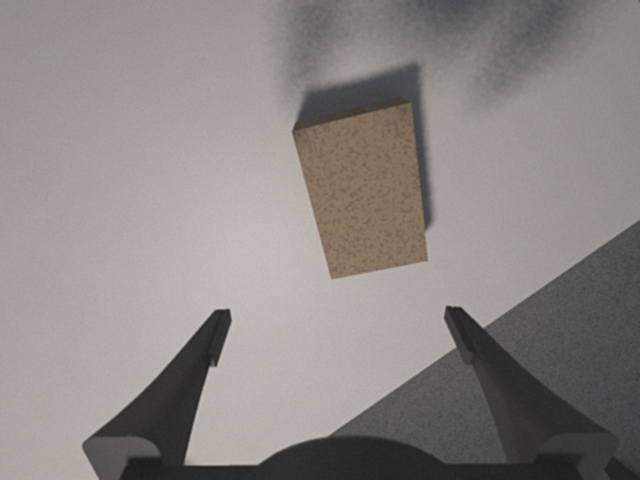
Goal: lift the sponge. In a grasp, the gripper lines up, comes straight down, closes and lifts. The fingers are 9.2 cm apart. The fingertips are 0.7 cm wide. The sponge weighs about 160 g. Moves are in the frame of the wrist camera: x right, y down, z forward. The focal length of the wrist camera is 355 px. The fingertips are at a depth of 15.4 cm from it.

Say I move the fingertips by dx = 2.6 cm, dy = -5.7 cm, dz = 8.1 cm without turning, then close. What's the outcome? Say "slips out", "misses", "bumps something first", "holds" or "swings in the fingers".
holds

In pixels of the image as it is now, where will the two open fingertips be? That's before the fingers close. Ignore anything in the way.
[300, 202] and [440, 200]

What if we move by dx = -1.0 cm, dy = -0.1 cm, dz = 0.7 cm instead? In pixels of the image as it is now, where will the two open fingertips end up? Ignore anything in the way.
[212, 308] and [415, 305]

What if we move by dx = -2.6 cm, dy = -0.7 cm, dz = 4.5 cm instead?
[205, 284] and [369, 282]

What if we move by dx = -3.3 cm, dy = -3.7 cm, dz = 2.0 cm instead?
[175, 230] and [363, 228]

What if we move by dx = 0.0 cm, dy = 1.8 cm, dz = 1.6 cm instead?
[239, 343] and [432, 341]

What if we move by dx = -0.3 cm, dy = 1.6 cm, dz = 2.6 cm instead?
[239, 335] and [420, 333]

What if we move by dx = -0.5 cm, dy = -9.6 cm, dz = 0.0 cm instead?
[221, 92] and [433, 88]

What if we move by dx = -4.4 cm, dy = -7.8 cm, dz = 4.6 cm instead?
[174, 159] and [337, 156]
